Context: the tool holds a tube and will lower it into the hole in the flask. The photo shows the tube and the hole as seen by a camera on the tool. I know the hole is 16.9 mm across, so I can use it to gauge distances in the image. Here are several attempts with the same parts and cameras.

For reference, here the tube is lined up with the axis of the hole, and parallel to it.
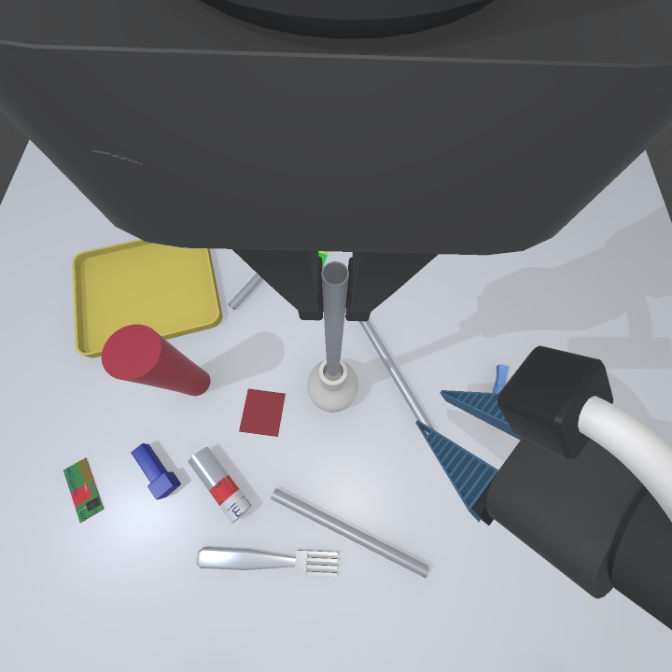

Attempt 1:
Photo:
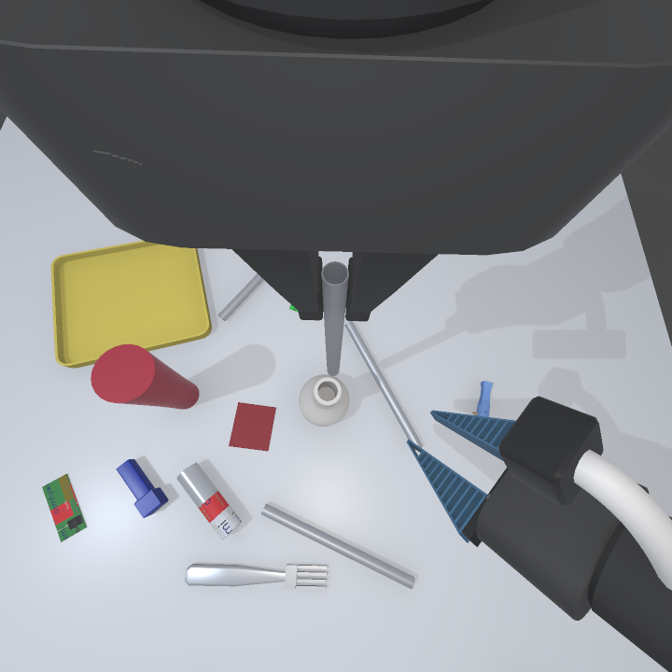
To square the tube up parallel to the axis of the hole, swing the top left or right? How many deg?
3.9° right

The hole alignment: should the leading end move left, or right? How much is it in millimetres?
3.7 mm left

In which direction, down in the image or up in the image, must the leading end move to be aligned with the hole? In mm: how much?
15.5 mm down

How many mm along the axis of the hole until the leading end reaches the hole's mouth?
Unclear when looking along the axis: about 2 to 31 mm. A look from the side would settle it.

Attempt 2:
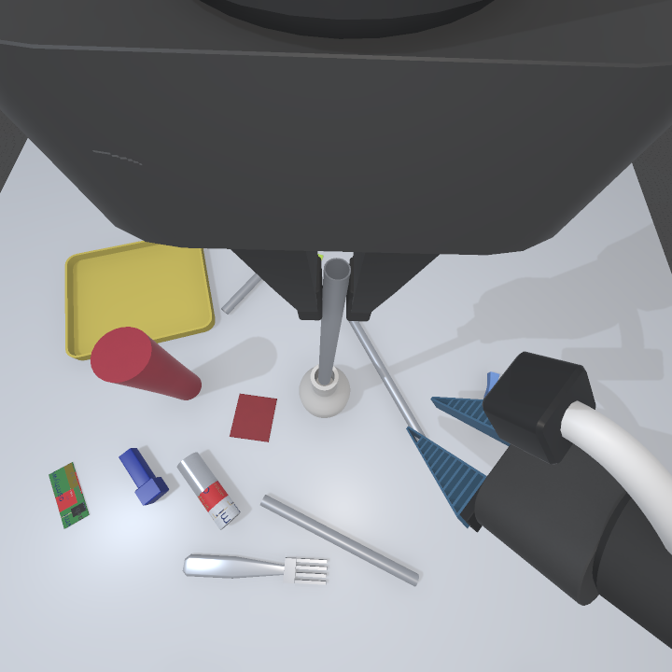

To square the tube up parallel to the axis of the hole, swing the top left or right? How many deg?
1.9° left

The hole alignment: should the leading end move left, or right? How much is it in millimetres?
0.1 mm right

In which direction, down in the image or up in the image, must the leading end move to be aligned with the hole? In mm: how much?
3.8 mm up

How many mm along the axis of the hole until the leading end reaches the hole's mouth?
Unclear when looking along the axis: about 0 to 24 mm. A look from the side would settle it.

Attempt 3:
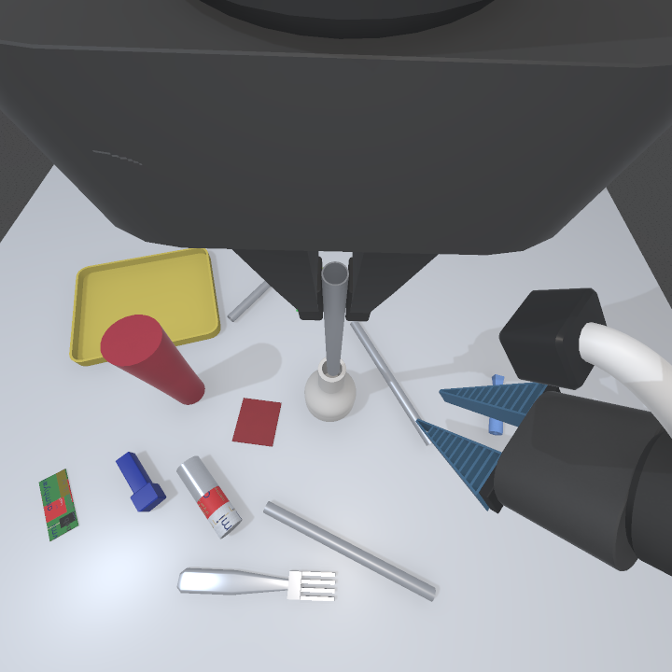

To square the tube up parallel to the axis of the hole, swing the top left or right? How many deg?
0.9° right

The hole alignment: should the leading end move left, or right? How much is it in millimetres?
1.0 mm left

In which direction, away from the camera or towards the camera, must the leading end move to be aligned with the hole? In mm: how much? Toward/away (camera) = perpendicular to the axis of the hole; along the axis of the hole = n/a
2.4 mm away
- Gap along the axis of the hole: 2.6 mm

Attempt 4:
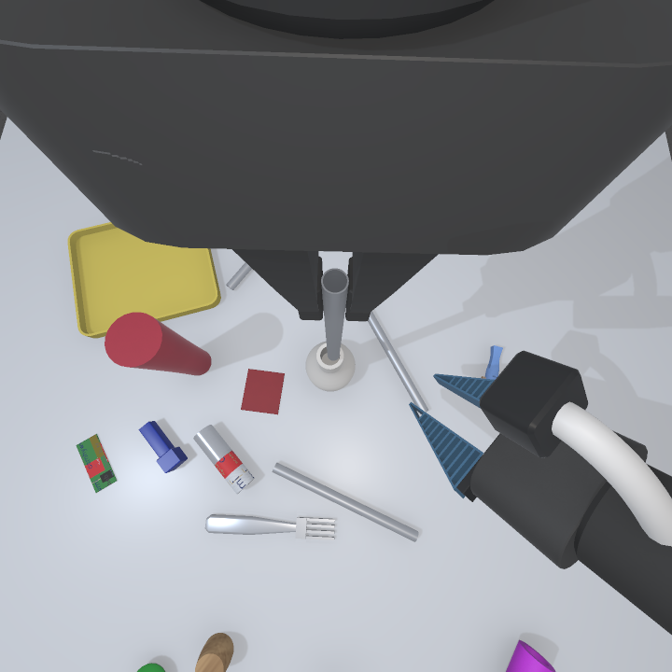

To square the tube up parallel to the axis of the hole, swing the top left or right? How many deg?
0.0°

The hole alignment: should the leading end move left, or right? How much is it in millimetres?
2.8 mm left

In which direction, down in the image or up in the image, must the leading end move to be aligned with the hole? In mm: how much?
0.7 mm up

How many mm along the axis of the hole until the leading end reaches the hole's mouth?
Unclear when looking along the axis: about 0 to 27 mm. A look from the side would settle it.

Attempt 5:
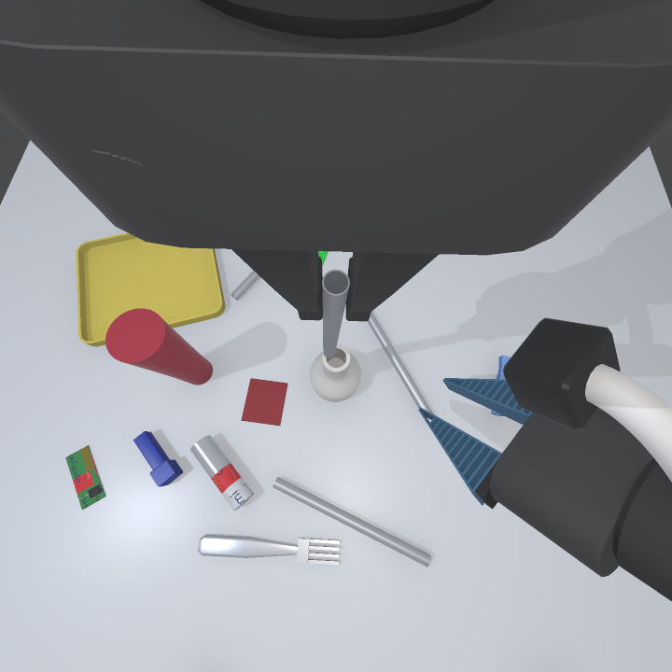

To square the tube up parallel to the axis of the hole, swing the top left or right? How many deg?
1.4° left

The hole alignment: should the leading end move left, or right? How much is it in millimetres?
6.0 mm right

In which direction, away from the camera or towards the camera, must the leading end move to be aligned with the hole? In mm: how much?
4.6 mm towards

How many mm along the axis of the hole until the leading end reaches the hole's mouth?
Unclear from this far: about 0 to 19 mm. A closer look would settle it.

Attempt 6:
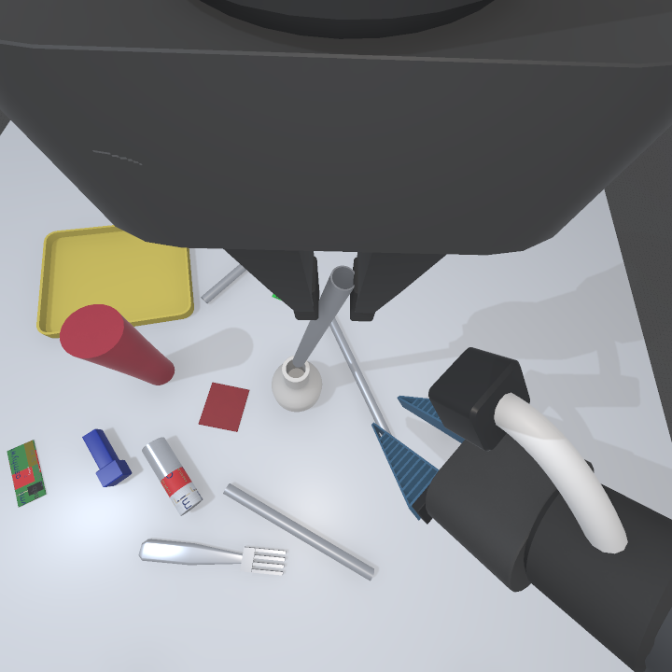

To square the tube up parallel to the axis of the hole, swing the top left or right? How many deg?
6.5° left

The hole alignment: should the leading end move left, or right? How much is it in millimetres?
2.6 mm left

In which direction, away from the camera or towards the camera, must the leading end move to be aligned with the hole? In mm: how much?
2.3 mm towards

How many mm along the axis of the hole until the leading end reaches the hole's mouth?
Unclear from this far: about 3 to 32 mm. A closer look would settle it.

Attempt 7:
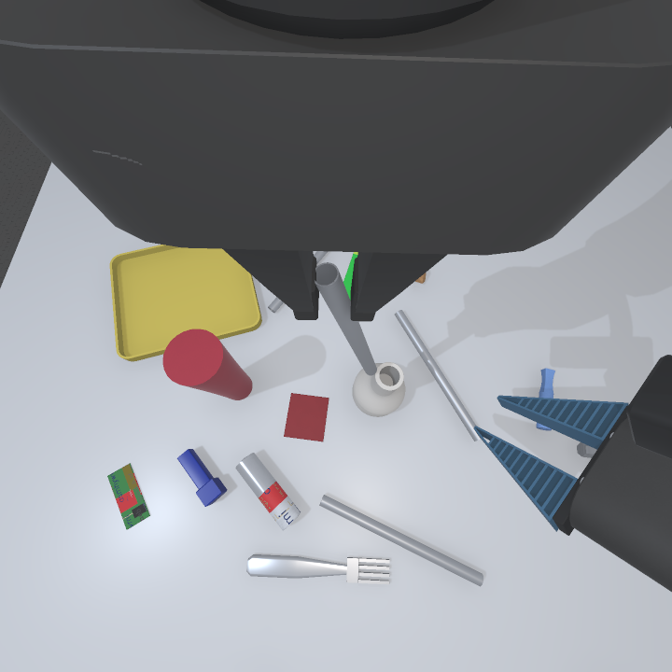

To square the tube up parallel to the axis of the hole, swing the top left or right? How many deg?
12.8° right

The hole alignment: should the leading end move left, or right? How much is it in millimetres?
15.4 mm right

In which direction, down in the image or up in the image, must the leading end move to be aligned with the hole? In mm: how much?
4.7 mm down

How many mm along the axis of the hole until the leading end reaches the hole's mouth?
Unclear from this far: about 0 to 21 mm. A closer look would settle it.
